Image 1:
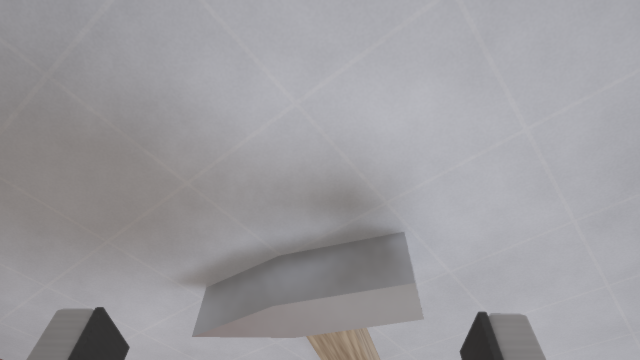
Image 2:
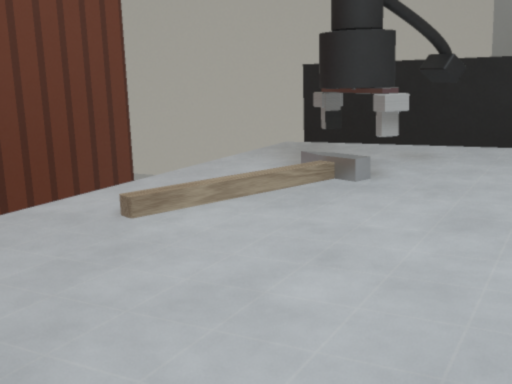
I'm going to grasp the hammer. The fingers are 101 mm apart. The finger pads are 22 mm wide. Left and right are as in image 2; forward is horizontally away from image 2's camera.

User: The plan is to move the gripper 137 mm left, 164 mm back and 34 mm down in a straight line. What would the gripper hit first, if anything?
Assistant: The hammer
